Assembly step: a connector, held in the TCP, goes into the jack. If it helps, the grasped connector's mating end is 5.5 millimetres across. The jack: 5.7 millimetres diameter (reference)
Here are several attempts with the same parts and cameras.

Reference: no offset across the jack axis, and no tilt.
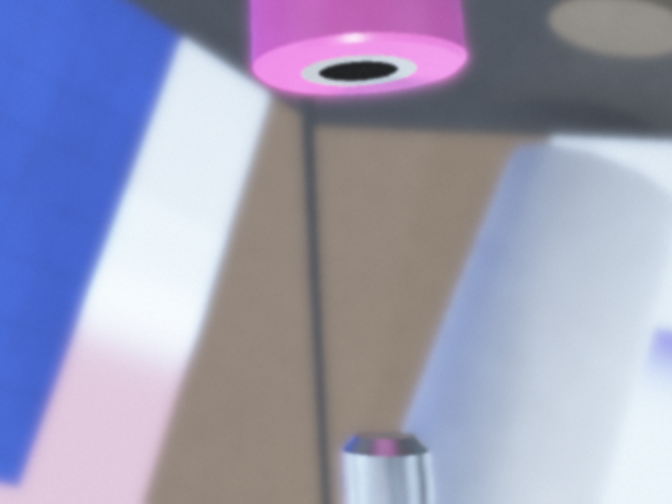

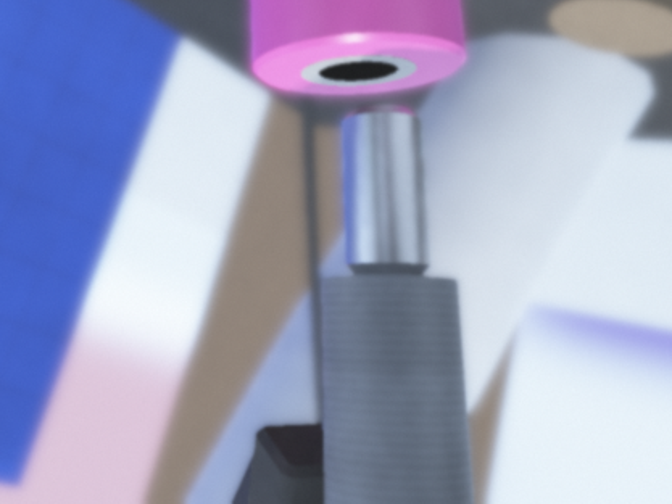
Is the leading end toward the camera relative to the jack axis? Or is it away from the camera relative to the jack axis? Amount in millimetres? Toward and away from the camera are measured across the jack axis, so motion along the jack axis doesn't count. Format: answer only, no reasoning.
1.5 mm toward

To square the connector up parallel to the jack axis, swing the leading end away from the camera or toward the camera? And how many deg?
2 deg toward

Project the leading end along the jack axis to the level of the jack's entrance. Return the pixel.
(376, 64)

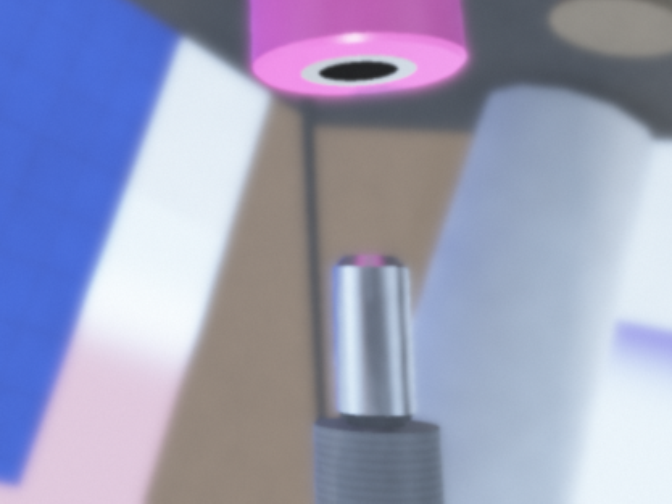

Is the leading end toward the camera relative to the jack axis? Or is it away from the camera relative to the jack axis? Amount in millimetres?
5.1 mm away

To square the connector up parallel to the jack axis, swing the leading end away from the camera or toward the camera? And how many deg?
0 deg

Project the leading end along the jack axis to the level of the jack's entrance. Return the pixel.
(357, 88)

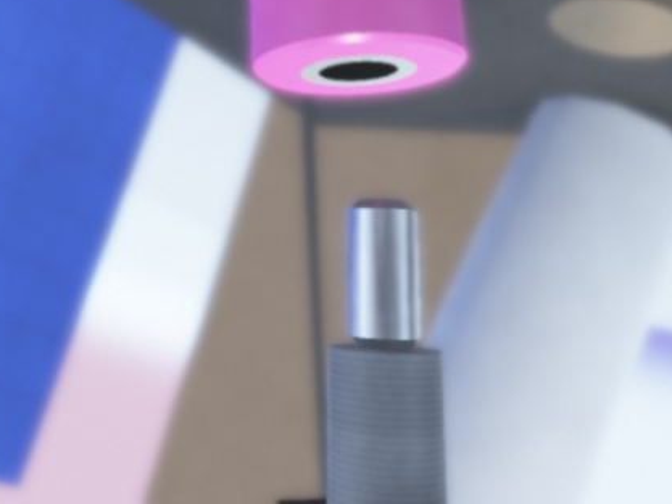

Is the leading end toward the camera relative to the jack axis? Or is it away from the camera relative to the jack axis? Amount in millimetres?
10.5 mm away

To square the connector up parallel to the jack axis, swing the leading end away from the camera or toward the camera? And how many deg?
2 deg away

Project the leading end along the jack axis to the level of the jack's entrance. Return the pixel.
(374, 103)

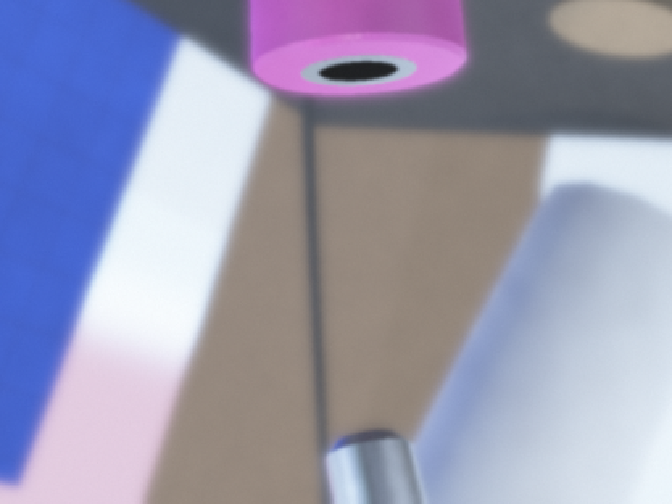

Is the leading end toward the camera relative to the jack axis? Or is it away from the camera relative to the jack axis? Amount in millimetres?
0.3 mm toward

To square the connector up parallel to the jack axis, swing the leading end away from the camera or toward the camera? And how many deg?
19 deg toward

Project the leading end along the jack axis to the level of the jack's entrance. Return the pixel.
(341, 70)

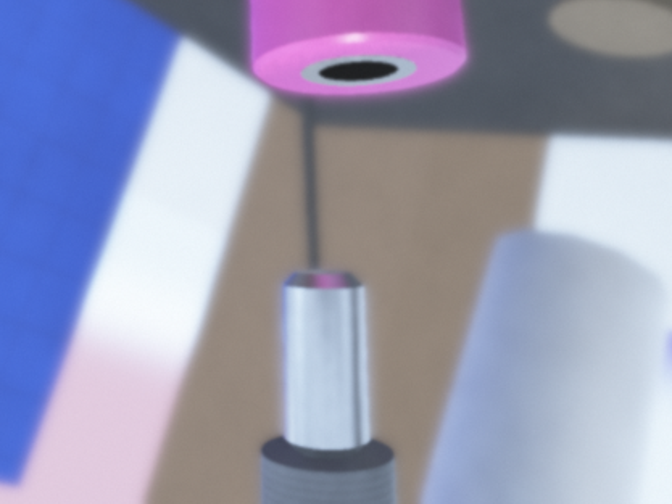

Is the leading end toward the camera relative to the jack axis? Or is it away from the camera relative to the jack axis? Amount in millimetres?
0.1 mm away

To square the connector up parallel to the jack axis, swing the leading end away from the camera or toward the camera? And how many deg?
8 deg away

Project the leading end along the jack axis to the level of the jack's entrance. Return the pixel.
(312, 73)

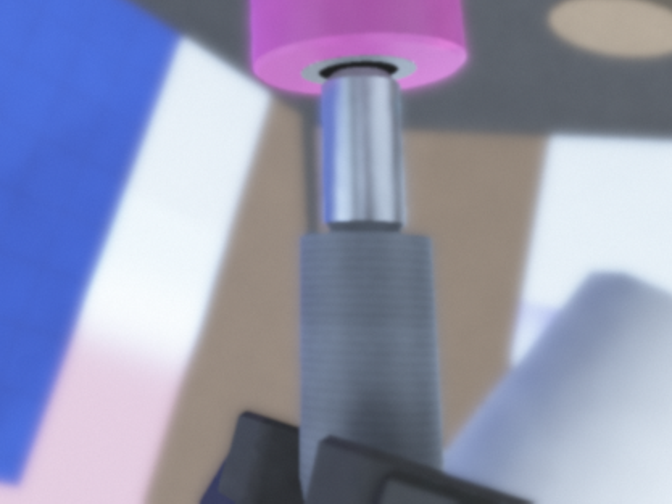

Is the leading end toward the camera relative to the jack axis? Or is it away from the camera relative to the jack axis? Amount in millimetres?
1.2 mm toward

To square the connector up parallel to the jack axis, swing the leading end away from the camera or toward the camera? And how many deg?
1 deg toward

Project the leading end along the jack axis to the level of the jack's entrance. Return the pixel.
(359, 66)
